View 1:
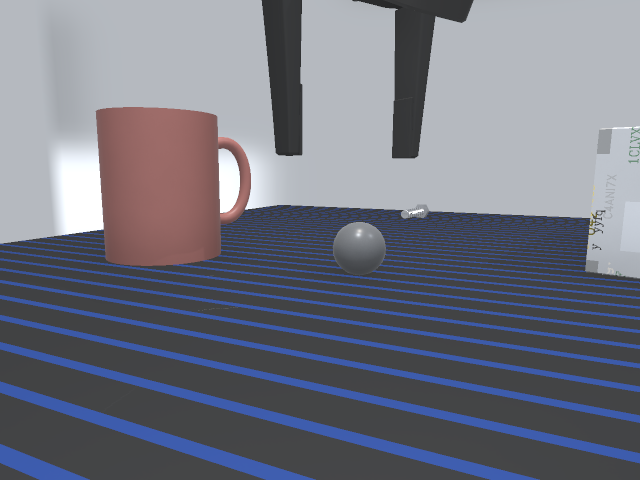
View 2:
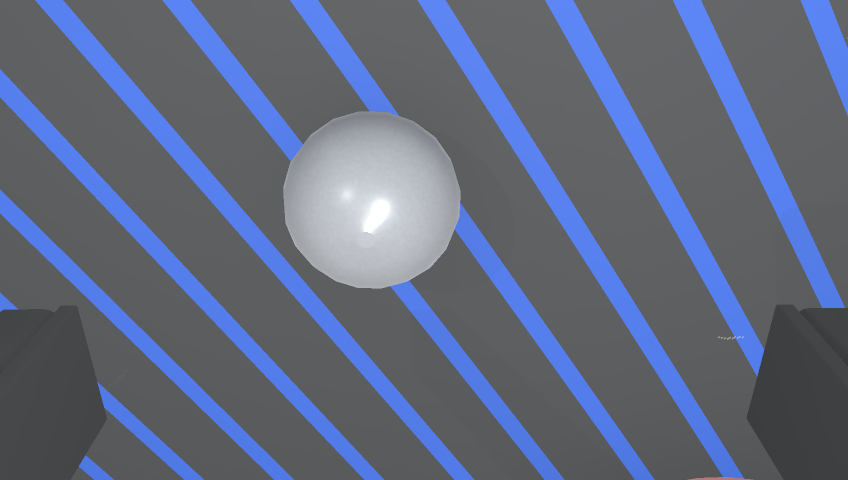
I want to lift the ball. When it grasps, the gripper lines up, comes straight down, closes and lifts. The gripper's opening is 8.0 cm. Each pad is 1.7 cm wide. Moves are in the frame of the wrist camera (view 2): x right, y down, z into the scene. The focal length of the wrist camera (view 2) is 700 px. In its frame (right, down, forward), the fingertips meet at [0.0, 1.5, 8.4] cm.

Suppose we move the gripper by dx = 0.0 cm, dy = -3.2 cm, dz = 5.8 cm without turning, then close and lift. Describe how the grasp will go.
It's held firmly, and lifts cleanly.

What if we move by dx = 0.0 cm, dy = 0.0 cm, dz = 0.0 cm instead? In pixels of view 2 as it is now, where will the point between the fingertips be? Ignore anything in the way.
[423, 362]

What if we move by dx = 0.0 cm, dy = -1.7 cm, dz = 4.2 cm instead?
[425, 227]
